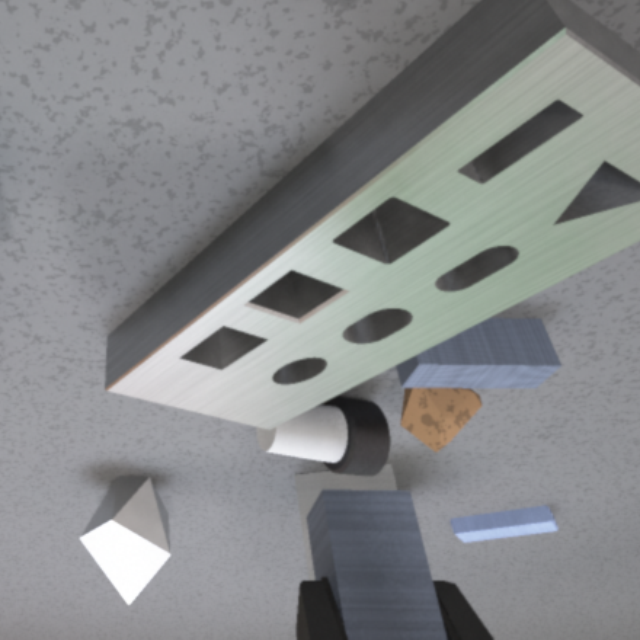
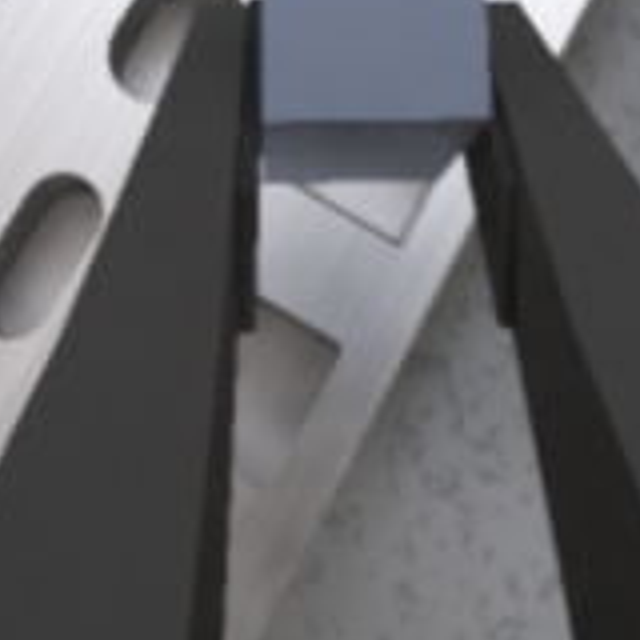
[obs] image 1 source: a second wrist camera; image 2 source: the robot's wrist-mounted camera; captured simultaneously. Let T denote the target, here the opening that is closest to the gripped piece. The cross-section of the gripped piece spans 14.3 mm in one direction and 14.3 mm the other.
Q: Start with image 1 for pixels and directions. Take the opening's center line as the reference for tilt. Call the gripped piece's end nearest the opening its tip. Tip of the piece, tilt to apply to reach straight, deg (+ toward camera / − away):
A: 2.8°
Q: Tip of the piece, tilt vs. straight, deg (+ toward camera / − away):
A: -2.8°
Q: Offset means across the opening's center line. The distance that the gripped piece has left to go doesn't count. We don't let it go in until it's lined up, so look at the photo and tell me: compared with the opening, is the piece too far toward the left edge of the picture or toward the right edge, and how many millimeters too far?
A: Toward the right edge, 4.1 mm
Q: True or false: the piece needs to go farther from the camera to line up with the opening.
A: True
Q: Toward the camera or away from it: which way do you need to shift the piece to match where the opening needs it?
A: Away
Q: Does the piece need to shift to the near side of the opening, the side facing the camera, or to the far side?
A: far
